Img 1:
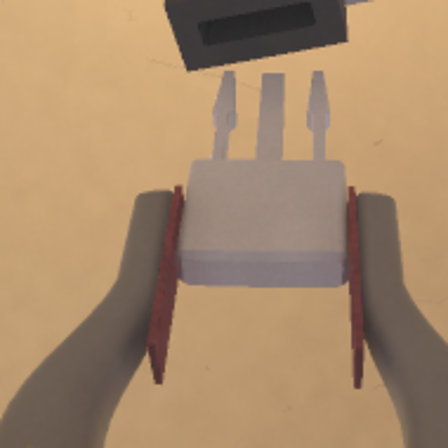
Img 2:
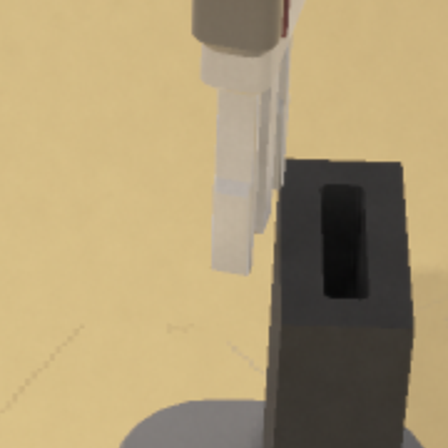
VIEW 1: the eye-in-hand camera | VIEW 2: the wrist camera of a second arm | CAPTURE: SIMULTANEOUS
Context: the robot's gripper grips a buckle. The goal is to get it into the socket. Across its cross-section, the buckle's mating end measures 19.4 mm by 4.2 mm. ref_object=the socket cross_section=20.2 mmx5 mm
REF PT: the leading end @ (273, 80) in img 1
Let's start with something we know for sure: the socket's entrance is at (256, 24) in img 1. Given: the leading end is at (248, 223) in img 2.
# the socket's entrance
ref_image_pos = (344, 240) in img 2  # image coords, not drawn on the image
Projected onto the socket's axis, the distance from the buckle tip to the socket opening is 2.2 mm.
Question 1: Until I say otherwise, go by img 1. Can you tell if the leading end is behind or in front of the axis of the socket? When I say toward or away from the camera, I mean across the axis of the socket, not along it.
behind

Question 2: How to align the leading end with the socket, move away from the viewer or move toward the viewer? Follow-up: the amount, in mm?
toward, 10 mm

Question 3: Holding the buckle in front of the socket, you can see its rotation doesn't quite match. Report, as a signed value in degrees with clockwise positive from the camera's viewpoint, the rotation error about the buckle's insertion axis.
+12.9 degrees

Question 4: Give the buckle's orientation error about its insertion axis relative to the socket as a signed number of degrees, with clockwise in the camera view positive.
12.9°
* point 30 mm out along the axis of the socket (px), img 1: (245, 132)
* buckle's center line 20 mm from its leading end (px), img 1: (269, 153)
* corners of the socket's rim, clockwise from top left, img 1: (196, 22), (310, 0), (316, 25), (204, 46)
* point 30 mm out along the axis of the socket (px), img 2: (362, 13)
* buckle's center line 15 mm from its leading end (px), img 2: (253, 112)
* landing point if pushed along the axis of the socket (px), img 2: (247, 239)
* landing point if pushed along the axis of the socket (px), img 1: (274, 73)
